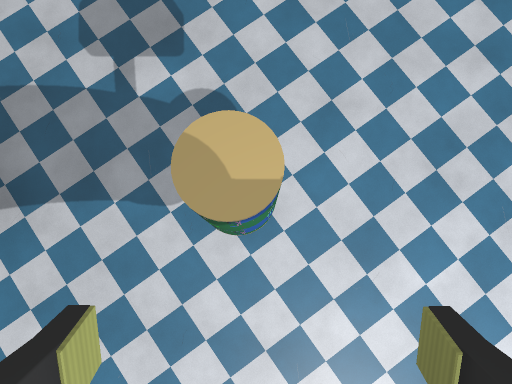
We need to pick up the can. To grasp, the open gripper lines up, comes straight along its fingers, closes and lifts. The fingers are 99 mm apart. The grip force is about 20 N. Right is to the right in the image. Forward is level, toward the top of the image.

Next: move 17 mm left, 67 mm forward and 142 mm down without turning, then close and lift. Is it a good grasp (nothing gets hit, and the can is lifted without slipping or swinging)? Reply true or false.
true

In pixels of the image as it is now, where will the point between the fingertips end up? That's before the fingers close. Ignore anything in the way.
[233, 195]

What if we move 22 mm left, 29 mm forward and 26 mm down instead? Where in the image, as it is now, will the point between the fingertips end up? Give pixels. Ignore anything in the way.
[200, 244]

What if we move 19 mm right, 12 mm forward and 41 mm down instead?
[303, 287]
